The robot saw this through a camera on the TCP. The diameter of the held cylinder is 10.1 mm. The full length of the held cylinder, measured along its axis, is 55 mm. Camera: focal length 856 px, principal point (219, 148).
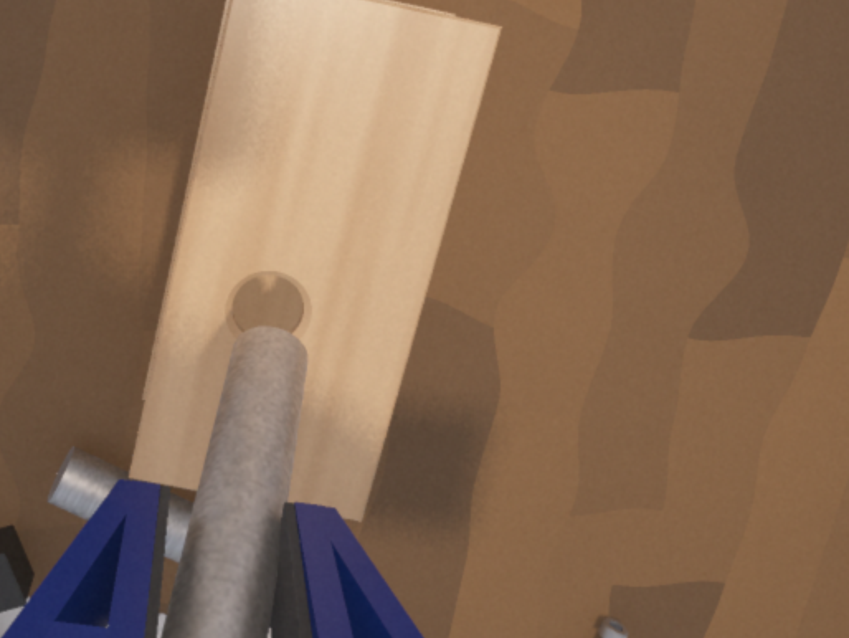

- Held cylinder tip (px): (270, 354)
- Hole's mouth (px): (268, 311)
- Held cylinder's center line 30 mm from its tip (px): (229, 563)
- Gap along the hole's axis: 10.0 mm
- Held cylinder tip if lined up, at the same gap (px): (272, 342)
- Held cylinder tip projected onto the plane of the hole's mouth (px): (266, 323)

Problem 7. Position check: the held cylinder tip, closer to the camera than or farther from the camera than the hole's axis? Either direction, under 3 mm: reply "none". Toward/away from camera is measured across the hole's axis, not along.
none

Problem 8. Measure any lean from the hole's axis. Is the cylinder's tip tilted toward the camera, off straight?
Yes.

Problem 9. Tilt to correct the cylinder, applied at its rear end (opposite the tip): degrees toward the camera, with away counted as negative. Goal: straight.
17°

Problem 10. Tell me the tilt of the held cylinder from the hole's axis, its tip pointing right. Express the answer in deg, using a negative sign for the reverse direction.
+13

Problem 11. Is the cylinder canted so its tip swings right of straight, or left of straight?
Right
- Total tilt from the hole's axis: 22°
